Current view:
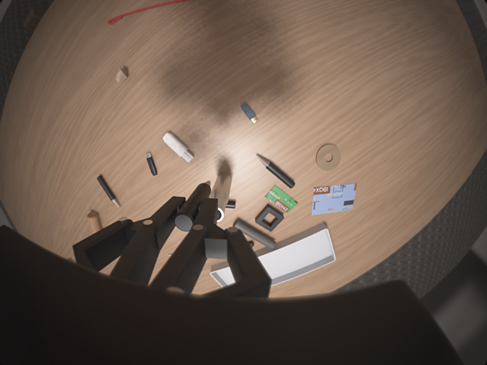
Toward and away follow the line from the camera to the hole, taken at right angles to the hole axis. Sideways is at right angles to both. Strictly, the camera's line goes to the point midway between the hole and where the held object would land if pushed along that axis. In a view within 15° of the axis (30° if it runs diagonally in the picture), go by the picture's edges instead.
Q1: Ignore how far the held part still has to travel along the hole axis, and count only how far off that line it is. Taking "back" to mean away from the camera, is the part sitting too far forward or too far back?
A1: too far forward

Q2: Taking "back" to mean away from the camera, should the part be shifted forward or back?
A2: back

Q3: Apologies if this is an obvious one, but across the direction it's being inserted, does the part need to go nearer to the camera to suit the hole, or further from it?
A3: further

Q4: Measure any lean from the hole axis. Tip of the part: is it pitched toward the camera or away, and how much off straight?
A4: Away, 3.6°

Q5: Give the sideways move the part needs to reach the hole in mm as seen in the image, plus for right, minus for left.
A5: +15.5 mm

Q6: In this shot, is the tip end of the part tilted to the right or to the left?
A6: It's tilted to the right.

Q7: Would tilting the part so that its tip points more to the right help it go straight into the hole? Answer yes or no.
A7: no
